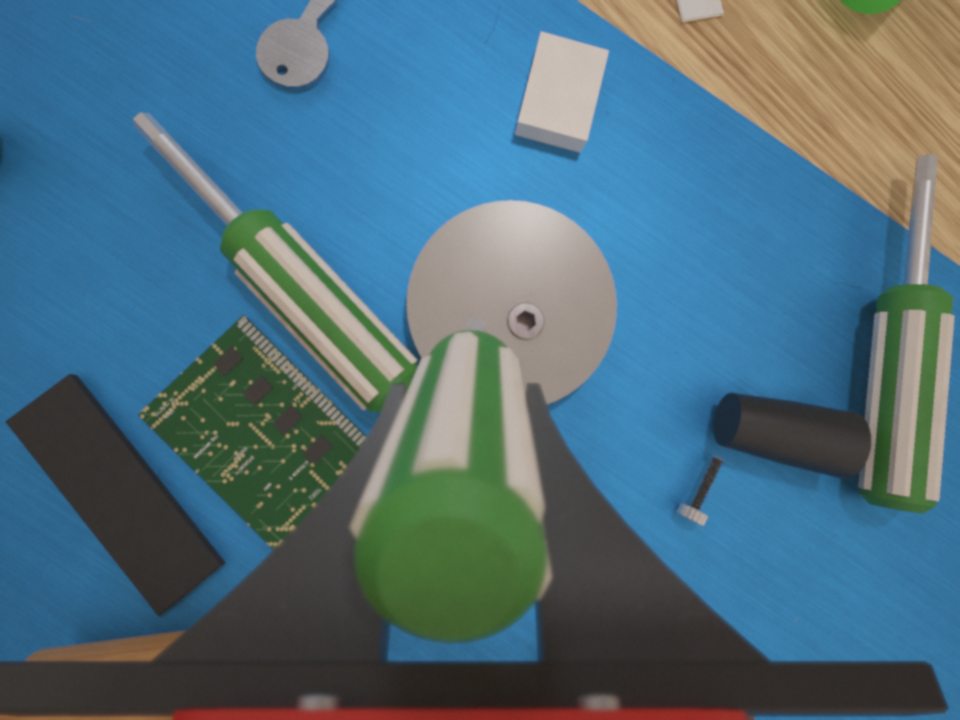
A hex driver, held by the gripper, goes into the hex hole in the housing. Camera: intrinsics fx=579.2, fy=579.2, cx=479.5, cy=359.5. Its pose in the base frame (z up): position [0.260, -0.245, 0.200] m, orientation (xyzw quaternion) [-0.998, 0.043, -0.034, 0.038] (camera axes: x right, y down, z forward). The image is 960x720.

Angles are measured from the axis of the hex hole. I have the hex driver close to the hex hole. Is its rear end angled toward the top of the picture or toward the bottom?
Bottom
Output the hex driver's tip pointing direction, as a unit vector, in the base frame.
[0.11, 0.34, -0.94]
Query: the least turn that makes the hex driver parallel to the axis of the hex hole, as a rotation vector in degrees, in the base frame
[-20, 6, 0]
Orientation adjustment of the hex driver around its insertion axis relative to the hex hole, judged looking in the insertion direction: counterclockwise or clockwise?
counterclockwise
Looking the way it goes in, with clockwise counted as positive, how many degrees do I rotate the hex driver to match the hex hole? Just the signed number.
-8
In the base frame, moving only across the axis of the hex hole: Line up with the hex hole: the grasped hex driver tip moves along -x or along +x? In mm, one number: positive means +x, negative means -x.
17
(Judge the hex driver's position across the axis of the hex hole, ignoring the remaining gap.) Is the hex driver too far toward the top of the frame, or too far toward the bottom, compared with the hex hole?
Too far toward the bottom
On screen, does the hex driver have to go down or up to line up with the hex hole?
Up
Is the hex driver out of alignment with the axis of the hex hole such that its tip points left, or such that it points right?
right
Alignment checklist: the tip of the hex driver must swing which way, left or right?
left
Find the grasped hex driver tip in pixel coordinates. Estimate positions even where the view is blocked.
(476, 326)
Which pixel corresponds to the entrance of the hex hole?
(526, 320)
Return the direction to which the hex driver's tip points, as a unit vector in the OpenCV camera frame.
[0.02, -0.27, 0.96]
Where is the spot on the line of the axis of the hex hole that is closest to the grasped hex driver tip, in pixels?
(530, 316)
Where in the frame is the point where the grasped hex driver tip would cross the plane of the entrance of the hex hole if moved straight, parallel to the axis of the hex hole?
(474, 331)
